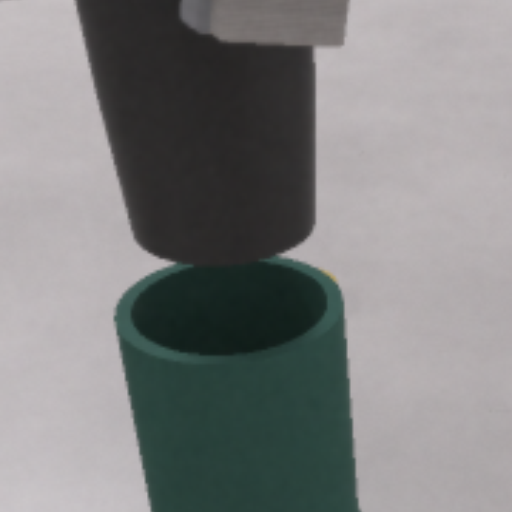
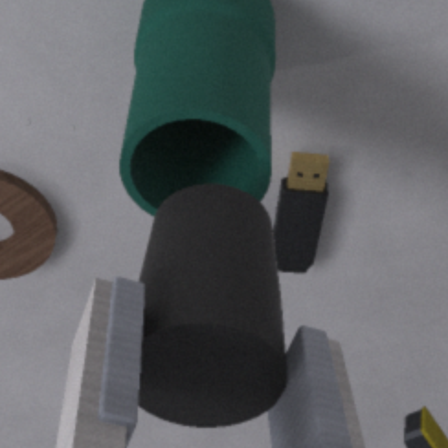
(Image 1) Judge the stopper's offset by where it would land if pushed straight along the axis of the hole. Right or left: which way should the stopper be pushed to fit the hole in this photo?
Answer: It should be pushed to the left.
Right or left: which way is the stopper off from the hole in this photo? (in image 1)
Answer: It's off to the right.
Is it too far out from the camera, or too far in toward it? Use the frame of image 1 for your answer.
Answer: Too far in toward the camera, 5 mm.
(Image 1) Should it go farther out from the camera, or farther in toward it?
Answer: Farther out from the camera, 5 mm.
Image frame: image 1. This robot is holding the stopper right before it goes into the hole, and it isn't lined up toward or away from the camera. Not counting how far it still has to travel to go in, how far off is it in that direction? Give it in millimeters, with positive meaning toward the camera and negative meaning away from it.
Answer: +5 mm
